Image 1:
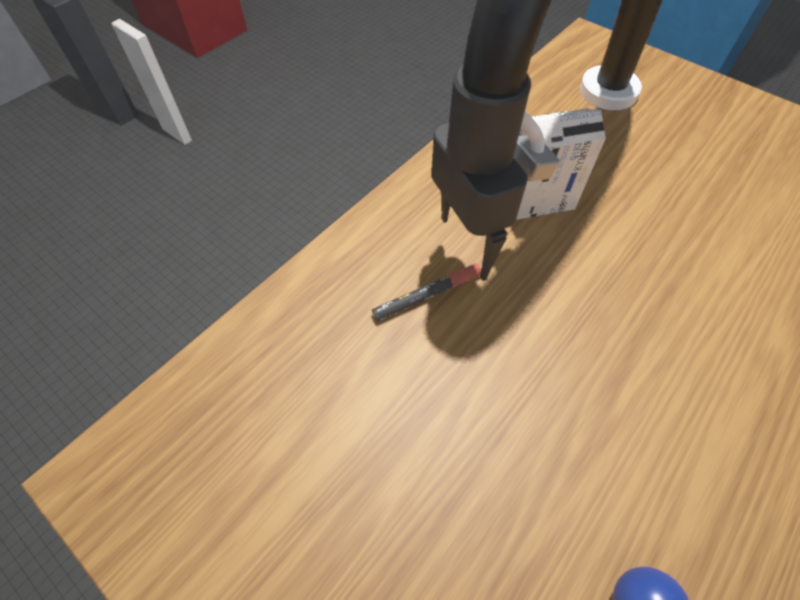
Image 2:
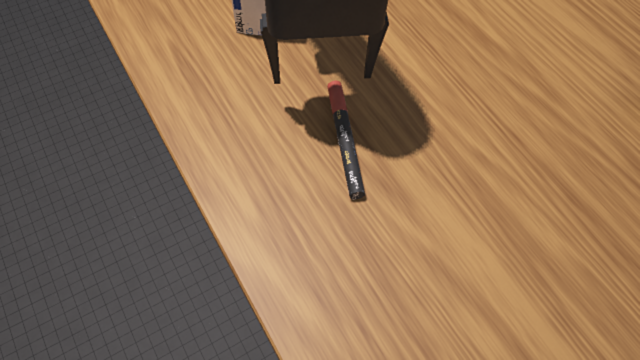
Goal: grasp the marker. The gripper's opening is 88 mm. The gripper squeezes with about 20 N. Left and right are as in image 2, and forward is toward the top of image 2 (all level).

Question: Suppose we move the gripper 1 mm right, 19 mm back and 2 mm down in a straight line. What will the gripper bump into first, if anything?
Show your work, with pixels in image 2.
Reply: Path of the gripper's tip: [322, 79] to [323, 95]
Height above the table: 38 mm to 37 mm
Nothing is in the way.
Answer: Nothing
